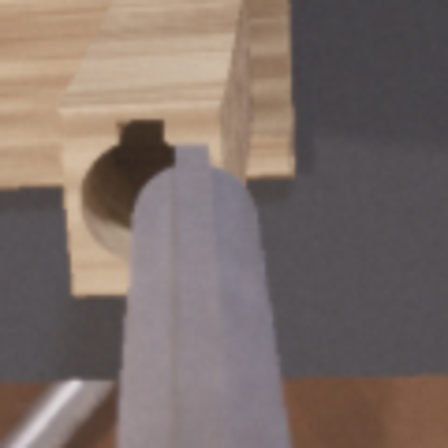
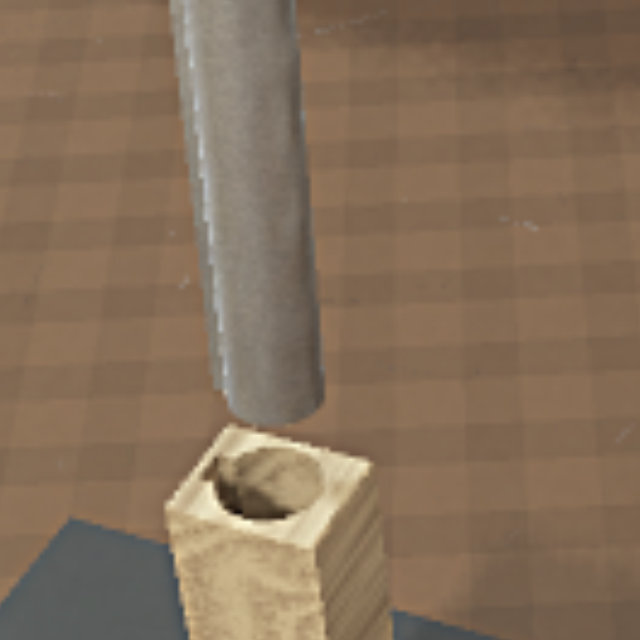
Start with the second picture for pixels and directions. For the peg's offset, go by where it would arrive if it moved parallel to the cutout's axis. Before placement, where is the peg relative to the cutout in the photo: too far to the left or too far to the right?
It's too far to the right.

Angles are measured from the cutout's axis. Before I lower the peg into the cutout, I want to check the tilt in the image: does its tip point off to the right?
No

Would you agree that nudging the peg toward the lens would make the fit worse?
No

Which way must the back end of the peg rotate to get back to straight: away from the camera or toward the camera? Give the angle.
Toward the camera, 4°

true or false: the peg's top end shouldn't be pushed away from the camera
true
